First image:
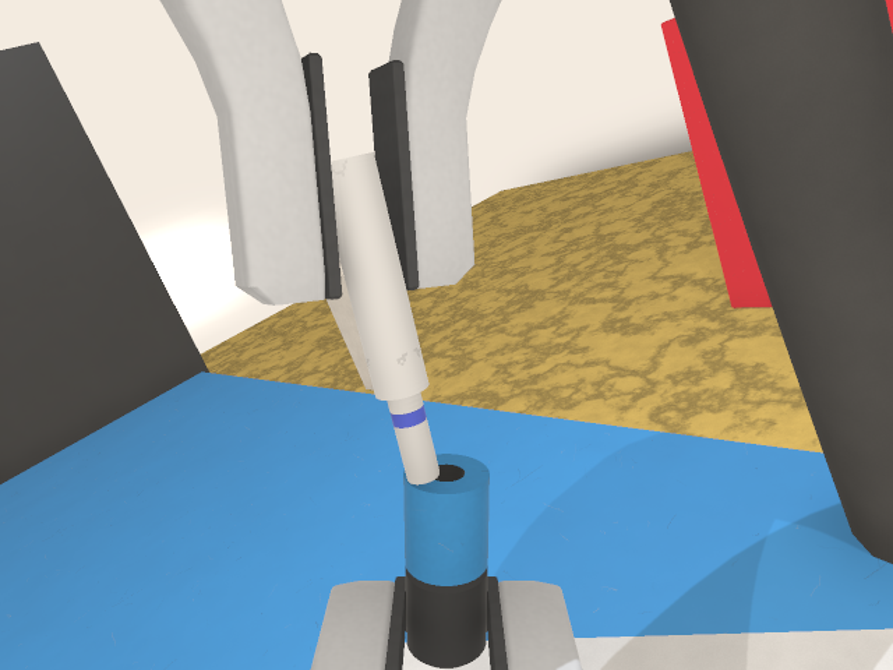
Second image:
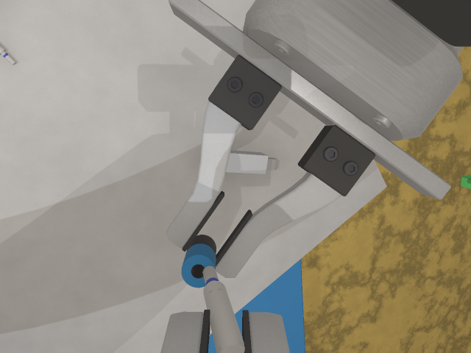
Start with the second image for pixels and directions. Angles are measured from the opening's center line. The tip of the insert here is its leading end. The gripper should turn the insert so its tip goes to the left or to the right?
So the tip goes to the right.
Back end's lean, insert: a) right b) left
a
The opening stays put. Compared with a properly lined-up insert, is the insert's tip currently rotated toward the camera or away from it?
The tip is rotated 7° toward the camera.
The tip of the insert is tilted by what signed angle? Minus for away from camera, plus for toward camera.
+7°
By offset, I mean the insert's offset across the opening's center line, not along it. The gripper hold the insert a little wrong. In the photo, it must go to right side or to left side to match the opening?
Left side
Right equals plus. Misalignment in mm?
3.1 mm
